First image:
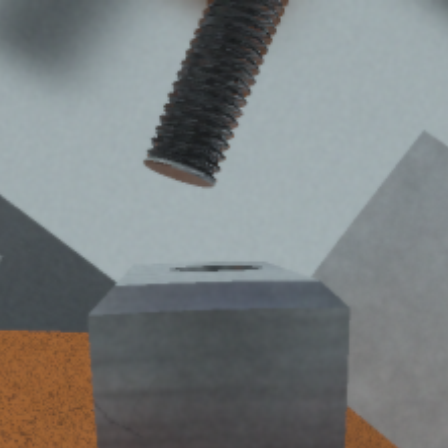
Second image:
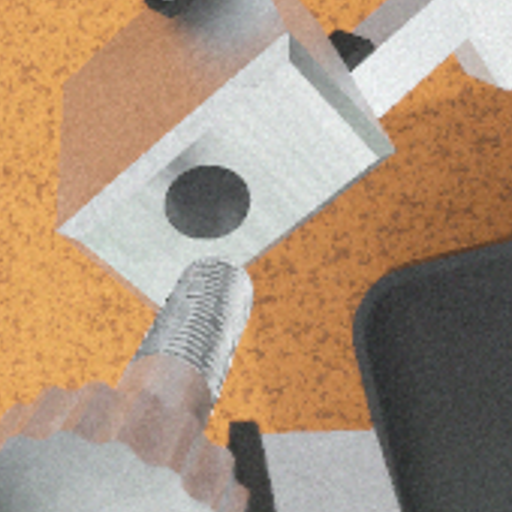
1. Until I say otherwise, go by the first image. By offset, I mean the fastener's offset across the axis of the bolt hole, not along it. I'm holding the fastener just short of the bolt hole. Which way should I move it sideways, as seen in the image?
Right.

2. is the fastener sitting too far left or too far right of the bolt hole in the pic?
too far left

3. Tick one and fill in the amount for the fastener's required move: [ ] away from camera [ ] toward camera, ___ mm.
Toward camera, 3.0 mm

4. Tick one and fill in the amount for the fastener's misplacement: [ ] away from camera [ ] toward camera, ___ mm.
Away from camera, 3.0 mm

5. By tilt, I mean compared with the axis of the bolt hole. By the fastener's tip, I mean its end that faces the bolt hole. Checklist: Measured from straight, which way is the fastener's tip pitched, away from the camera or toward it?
The tip is pitched 5° toward the camera.

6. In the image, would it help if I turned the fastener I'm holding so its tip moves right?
Yes

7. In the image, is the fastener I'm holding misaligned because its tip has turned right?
No
